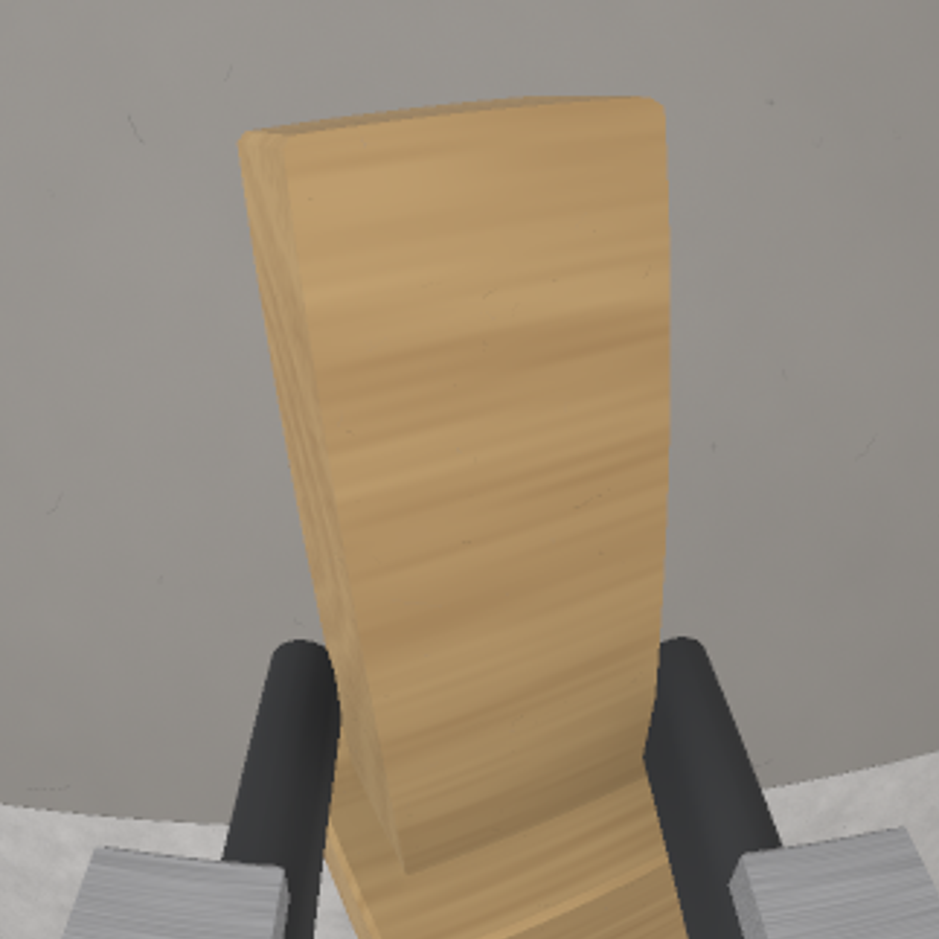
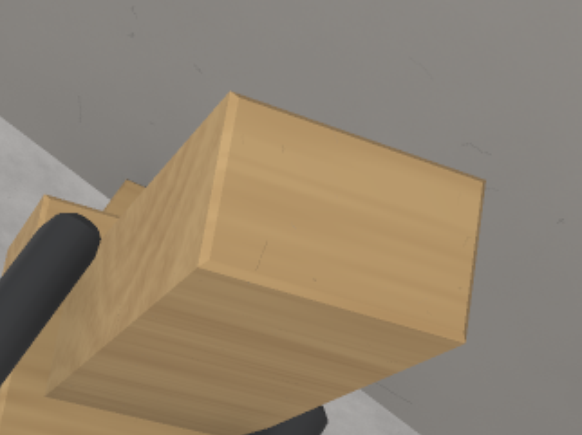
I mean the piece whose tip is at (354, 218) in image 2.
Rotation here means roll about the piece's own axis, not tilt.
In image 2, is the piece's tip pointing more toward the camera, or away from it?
Toward
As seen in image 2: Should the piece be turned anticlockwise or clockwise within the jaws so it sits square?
Clockwise
